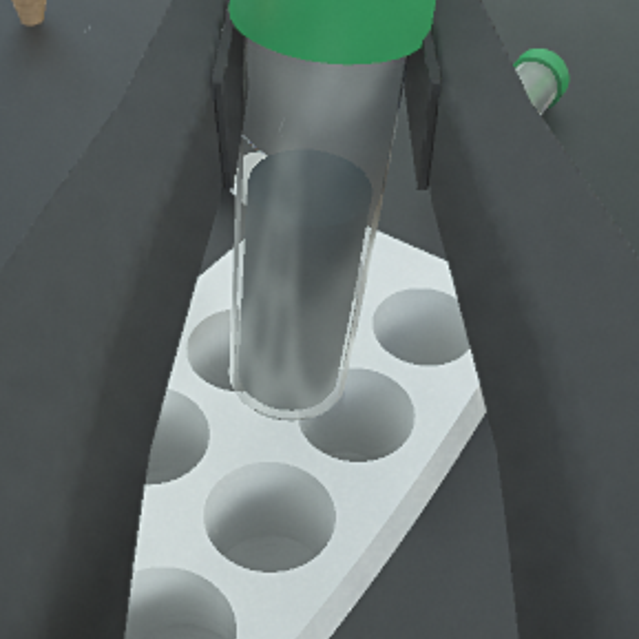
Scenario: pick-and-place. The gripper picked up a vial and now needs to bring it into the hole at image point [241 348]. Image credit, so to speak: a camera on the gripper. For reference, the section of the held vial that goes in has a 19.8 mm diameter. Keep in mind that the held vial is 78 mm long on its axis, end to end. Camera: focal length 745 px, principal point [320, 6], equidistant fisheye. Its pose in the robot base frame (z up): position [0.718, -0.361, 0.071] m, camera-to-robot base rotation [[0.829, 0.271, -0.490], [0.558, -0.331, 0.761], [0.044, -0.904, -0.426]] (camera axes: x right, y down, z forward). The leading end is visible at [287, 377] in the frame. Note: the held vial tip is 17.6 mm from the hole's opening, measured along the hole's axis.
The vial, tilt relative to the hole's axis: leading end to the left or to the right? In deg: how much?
3 deg left
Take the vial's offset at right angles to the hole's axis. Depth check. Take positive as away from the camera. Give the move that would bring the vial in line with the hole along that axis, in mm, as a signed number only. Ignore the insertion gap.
+20.5
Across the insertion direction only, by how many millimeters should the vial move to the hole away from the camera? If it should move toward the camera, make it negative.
+20.5 mm
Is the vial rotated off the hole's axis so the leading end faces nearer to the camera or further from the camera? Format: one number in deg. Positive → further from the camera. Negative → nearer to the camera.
-1
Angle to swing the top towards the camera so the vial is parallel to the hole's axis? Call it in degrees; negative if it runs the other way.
1
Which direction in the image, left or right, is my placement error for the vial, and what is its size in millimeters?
Right, 8.5 mm
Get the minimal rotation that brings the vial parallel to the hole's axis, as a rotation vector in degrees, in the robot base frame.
[2, -2, 0]
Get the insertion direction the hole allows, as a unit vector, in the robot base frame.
[0.00, 0.00, -1.00]
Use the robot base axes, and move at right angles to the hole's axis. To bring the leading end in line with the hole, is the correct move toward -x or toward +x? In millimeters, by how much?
19.3 mm -x
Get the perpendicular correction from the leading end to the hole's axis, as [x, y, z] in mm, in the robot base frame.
[-19.3, 11.0, 0.0]
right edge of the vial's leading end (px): [339, 377]
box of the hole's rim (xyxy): [186, 308, 296, 391]
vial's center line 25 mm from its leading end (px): [299, 278]
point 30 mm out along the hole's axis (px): [237, 245]
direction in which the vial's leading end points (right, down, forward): [-0.10, 0.91, 0.41]
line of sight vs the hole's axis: 38 deg
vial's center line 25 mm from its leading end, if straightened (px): [290, 279]
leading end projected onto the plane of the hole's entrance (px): [286, 430]
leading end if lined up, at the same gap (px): [239, 291]
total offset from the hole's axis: 22.2 mm
